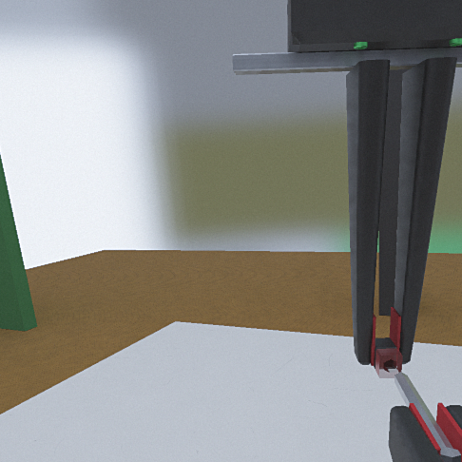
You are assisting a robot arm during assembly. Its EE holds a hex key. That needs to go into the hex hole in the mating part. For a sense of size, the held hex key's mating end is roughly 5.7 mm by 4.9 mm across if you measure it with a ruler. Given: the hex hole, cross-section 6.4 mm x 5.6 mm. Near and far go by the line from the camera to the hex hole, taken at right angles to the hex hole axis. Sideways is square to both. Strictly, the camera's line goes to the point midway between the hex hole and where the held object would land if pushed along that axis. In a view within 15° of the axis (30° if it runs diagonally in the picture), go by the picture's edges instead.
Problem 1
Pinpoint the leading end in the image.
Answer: (400, 378)
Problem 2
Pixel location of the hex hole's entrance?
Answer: (390, 366)
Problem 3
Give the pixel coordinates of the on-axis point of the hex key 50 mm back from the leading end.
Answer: (428, 427)
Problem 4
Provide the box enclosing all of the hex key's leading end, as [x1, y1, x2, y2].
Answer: [394, 371, 407, 384]
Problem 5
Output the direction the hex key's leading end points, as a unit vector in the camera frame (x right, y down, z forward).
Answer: [0.12, -0.15, 0.98]
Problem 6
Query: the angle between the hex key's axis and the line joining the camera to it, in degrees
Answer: 19 degrees
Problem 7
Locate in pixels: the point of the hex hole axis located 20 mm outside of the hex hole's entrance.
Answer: (402, 387)
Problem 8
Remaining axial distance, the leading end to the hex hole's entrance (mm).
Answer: 18 mm
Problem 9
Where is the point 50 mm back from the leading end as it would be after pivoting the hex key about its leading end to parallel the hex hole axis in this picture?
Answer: (444, 450)
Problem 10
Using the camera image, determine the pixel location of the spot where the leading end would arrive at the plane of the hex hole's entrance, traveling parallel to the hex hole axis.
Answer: (389, 360)
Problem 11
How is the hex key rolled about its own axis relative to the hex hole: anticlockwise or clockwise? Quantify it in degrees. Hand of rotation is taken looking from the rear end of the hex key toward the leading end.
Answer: 0 degrees
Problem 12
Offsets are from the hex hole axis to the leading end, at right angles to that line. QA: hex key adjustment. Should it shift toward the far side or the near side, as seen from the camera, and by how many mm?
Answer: Far side, 3 mm
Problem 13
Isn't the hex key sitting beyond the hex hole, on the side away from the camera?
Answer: No
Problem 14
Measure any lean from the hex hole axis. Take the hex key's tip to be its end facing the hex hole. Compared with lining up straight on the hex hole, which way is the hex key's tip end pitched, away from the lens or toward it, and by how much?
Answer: Away from the lens, 10°
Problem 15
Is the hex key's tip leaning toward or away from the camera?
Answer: It's leaning away from the camera.
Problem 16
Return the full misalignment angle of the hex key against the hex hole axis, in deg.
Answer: 10 degrees
